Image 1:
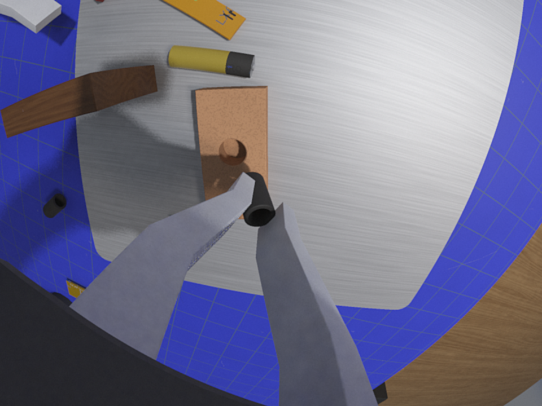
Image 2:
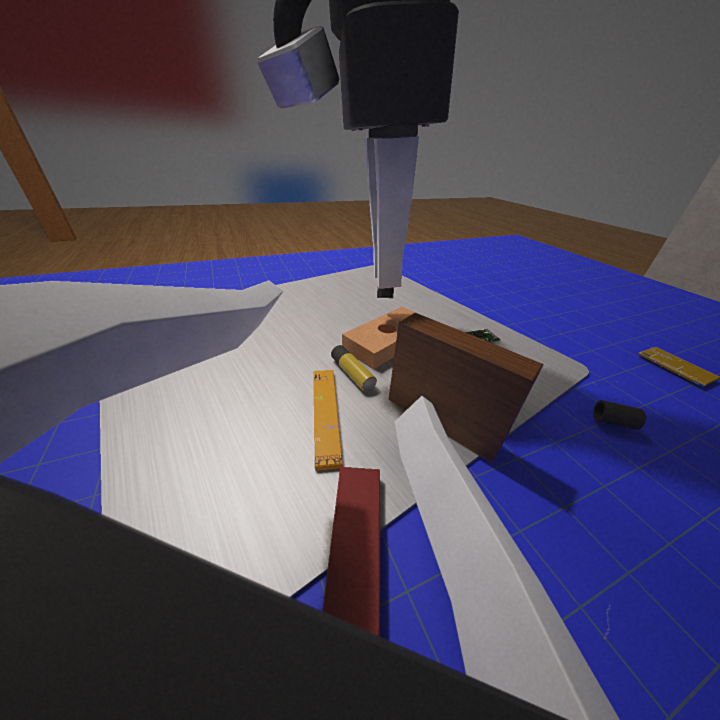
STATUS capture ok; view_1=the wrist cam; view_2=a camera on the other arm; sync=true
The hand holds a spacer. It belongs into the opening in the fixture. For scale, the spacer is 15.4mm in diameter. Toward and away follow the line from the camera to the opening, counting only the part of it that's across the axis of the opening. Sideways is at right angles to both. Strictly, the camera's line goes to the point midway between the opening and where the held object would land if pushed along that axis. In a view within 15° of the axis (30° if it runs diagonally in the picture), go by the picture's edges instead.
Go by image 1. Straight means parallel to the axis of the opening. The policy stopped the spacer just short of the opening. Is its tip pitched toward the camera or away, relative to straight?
Its tip is pitched toward the camera.
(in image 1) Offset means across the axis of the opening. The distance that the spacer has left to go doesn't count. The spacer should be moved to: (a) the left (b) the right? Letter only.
a
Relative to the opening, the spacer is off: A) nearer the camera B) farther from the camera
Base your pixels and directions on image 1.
B
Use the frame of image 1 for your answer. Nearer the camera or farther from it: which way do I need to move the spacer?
Nearer the camera.
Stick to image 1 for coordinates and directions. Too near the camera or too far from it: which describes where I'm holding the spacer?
Too far from it.
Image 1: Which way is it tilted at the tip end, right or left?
left
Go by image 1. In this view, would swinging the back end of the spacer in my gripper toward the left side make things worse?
No
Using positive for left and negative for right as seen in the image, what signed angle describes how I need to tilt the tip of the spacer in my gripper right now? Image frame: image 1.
-23°
